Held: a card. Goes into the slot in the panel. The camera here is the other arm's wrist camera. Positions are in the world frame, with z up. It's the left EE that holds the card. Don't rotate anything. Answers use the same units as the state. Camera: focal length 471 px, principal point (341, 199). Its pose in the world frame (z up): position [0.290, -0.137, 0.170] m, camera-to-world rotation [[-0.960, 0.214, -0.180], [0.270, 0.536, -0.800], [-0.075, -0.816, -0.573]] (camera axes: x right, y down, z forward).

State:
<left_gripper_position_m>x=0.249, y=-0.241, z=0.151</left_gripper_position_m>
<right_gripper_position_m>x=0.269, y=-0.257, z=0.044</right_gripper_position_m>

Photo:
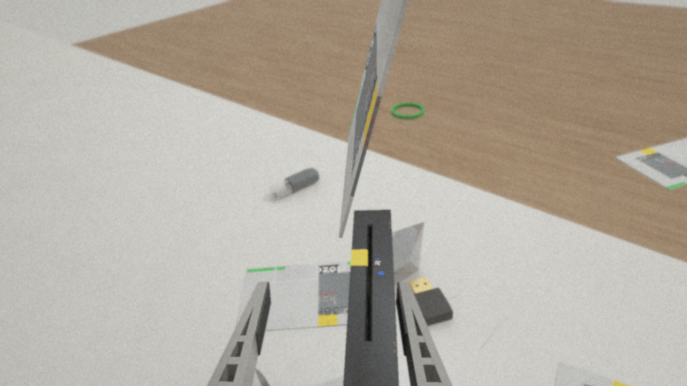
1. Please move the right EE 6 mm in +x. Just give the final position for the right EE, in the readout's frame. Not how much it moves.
x=0.275, y=-0.257, z=0.044
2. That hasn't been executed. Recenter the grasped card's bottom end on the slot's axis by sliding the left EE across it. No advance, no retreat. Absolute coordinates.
x=0.243, y=-0.243, z=0.151
